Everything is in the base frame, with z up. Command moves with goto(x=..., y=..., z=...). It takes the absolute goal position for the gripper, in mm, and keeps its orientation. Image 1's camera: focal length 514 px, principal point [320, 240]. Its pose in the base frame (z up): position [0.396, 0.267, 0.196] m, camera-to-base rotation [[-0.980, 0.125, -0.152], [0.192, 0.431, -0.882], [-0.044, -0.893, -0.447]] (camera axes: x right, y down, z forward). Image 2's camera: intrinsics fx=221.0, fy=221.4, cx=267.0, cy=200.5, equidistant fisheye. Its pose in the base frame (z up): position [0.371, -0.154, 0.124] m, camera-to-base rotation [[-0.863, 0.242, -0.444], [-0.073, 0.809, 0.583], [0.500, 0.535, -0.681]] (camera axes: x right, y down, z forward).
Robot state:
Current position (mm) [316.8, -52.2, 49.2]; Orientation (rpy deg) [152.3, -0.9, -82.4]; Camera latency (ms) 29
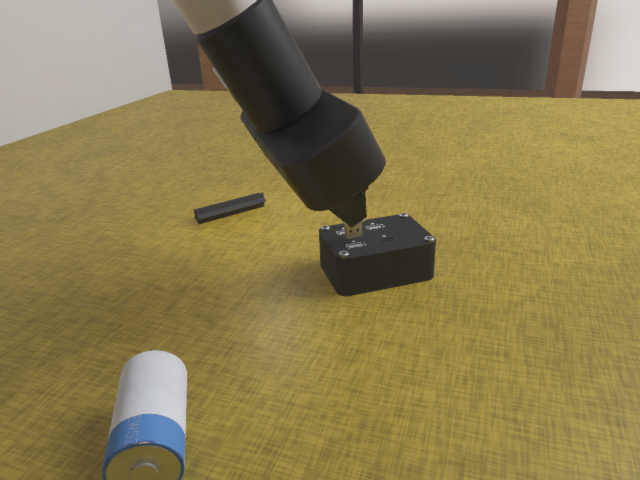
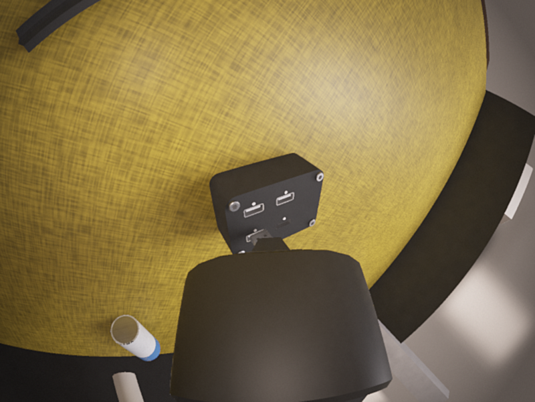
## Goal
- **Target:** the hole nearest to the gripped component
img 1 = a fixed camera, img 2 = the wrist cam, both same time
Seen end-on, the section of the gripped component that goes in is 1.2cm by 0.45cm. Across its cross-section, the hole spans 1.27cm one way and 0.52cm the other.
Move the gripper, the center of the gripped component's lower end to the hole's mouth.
goto(x=316.3, y=-47.1, z=45.1)
